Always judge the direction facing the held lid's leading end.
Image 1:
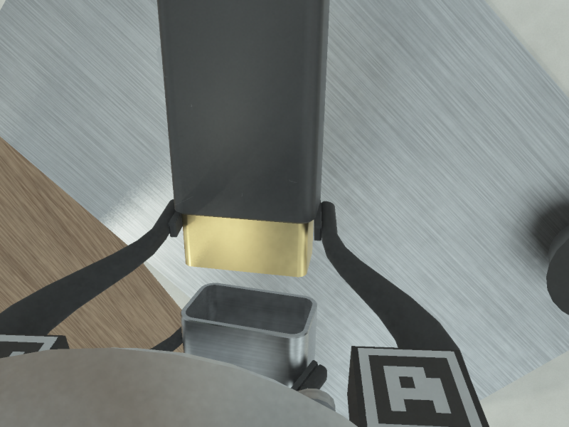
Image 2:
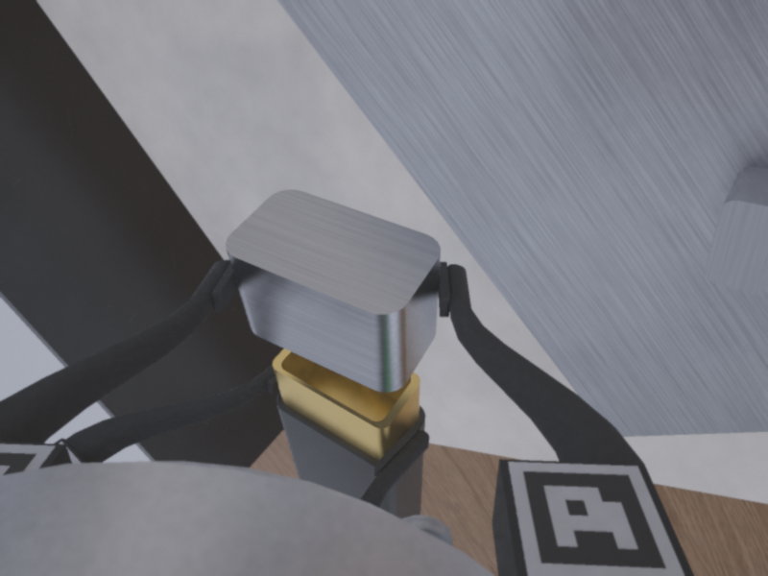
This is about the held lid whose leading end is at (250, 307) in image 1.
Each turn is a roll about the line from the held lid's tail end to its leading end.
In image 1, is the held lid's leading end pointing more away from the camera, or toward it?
Toward

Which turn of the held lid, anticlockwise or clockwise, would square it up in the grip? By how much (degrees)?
Clockwise, 26°
